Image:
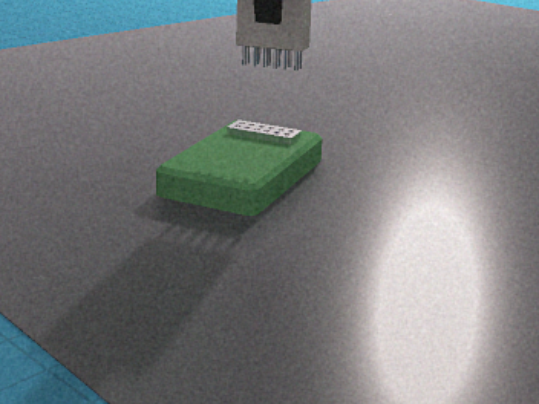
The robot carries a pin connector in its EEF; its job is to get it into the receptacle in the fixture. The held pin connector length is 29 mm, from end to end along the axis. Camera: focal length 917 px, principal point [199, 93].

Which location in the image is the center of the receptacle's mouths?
[264, 128]
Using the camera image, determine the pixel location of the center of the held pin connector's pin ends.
[271, 66]
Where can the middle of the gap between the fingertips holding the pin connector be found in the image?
[274, 18]
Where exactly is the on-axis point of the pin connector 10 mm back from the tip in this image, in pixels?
[272, 35]
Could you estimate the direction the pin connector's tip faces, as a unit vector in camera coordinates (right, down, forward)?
[-0.02, 0.97, 0.24]
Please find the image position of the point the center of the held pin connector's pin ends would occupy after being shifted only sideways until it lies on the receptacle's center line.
[266, 66]
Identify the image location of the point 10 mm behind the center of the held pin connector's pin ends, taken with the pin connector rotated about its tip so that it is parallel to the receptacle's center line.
[272, 36]
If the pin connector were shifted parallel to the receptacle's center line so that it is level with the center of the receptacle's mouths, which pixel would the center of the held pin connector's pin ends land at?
[269, 129]
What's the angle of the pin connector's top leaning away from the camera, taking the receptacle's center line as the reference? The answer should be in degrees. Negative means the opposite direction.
2.1
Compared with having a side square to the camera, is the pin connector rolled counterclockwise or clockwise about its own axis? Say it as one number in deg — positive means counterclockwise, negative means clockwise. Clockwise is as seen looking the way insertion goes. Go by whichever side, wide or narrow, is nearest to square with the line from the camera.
-18.5
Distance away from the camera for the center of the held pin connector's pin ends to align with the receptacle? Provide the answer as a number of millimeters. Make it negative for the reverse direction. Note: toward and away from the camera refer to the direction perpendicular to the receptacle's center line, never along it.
0.2
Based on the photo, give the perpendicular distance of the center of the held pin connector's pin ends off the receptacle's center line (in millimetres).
1.8 mm
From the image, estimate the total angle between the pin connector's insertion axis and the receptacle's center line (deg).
2.1 degrees
